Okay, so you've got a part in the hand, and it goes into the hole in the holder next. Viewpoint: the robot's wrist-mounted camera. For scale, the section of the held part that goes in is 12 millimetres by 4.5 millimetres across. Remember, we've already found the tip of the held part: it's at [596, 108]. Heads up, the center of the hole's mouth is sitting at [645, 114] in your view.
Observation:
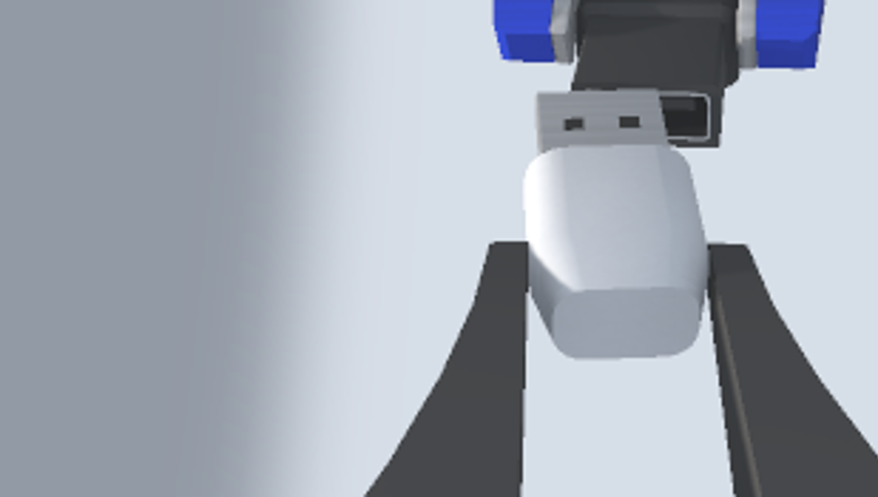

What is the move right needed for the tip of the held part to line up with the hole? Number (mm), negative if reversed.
4.9

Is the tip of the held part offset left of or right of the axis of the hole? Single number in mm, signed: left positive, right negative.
4.9

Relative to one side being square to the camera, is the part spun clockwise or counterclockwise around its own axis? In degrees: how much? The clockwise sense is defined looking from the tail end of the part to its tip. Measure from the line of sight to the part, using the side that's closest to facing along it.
clockwise, 7°

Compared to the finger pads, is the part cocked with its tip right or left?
left

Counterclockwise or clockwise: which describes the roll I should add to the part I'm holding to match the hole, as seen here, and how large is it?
Counterclockwise, 3°.

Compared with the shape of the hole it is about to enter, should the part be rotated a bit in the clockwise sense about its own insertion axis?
No

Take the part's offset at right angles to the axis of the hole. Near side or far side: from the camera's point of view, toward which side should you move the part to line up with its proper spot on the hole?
Far side

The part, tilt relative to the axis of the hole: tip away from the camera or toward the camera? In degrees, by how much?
toward, 1°

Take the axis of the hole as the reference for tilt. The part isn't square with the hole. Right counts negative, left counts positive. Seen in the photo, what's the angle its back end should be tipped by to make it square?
12°

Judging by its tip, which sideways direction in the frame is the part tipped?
Left

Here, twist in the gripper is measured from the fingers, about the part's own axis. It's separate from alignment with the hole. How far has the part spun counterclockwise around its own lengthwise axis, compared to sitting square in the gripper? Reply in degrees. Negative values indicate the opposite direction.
0
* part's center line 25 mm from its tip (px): [620, 281]
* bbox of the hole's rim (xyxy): [583, 92, 707, 137]
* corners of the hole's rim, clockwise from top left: [583, 92], [706, 96], [707, 137], [586, 133]
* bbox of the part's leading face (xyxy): [536, 87, 657, 129]
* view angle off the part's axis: 35°
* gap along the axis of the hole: 1.8 mm
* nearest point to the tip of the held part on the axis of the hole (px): [644, 124]
